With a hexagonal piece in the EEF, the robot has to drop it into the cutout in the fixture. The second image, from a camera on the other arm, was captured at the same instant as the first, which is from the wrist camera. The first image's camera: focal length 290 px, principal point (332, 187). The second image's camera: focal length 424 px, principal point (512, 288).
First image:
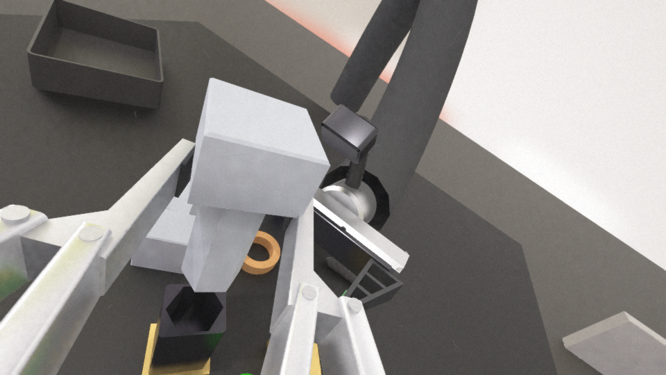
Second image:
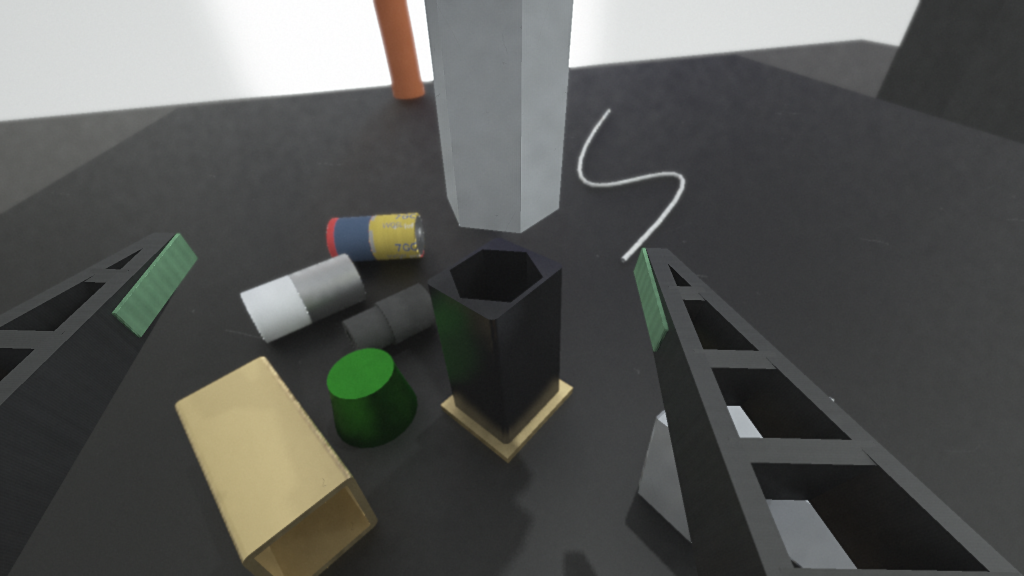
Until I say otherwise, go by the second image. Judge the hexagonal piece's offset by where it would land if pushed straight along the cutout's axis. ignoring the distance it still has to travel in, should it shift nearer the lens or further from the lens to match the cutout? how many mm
further from the lens, 7.3 mm

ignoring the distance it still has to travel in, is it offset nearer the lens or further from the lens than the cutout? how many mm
nearer the lens, 7.3 mm

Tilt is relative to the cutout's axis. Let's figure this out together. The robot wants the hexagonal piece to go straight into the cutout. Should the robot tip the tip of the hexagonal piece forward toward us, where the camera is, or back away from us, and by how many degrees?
Forward toward us, 3 degrees.

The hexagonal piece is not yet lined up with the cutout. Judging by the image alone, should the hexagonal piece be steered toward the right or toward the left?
Toward the left

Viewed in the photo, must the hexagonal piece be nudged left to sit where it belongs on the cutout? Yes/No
Yes
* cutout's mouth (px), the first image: (195, 308)
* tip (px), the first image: (211, 270)
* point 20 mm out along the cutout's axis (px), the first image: (202, 290)
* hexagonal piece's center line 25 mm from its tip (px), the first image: (222, 240)
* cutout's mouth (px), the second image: (495, 273)
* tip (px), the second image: (501, 203)
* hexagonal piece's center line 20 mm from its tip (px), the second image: (499, 124)
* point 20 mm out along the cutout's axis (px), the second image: (489, 216)
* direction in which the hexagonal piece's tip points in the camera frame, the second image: [0.01, 0.75, 0.66]
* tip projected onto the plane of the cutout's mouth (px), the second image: (508, 287)
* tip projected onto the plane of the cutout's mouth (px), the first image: (201, 295)
